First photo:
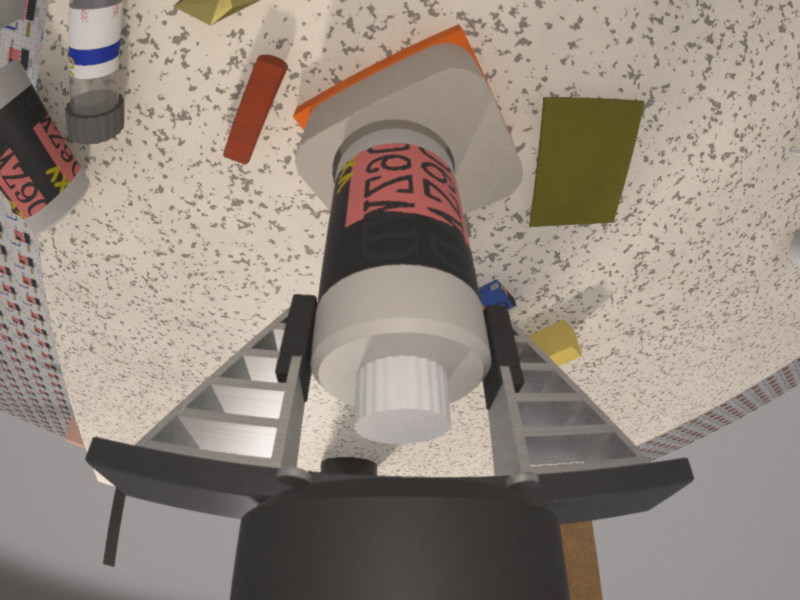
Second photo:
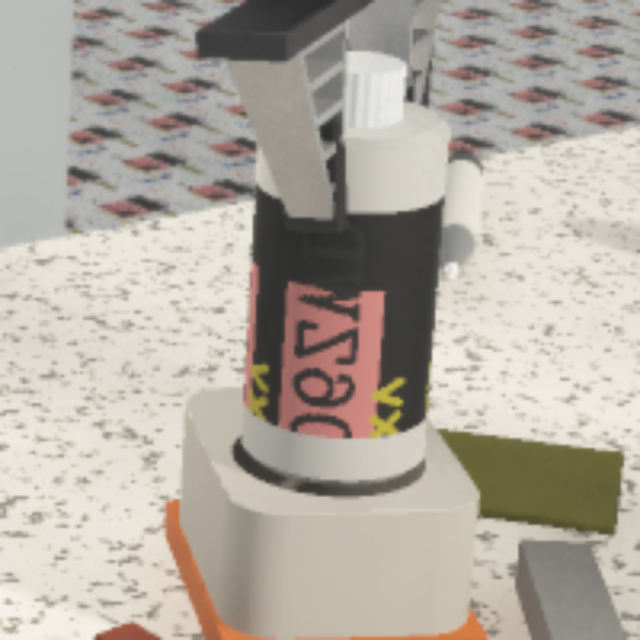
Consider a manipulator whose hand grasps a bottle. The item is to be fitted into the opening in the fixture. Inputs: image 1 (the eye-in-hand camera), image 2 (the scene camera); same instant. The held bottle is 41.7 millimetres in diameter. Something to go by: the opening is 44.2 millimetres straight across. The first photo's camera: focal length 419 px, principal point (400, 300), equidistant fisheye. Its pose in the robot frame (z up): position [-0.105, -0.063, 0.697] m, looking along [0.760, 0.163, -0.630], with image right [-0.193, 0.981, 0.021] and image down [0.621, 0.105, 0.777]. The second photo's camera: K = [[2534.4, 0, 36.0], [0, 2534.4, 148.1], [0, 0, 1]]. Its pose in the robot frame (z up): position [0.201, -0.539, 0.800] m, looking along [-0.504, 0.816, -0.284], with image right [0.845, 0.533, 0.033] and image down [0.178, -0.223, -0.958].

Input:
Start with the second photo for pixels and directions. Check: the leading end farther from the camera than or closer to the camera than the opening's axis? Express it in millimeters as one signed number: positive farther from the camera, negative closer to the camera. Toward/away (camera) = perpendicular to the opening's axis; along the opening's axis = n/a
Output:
0.3
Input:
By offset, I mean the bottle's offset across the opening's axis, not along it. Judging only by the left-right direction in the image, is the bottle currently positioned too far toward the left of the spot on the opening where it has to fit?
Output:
No
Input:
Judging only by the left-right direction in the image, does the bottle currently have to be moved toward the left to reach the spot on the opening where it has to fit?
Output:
Yes
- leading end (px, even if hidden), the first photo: (395, 177)
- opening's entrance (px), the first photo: (393, 173)
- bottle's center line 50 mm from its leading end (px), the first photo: (398, 281)
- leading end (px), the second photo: (331, 452)
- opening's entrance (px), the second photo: (328, 457)
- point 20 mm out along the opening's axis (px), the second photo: (334, 375)
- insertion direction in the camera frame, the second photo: [-0.03, 0.96, 0.28]
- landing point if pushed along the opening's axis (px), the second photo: (331, 456)
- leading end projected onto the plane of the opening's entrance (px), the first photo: (395, 175)
